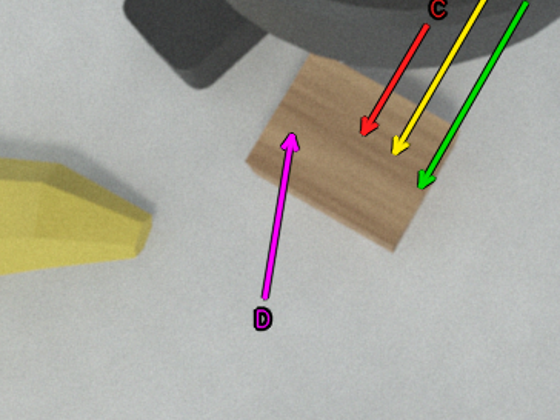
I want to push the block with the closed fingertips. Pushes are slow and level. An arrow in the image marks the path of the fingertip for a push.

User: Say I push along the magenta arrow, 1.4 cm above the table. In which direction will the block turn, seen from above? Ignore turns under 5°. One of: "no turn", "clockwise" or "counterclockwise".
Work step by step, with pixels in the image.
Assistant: The push goes from (265, 297) to (291, 136).
In the image, it goes mostly up.
The center of mass is at (354, 152).
The push's line passes left of the center of mass.
Pushing up, left of the center of mass, turns it clockwise.
Answer: clockwise
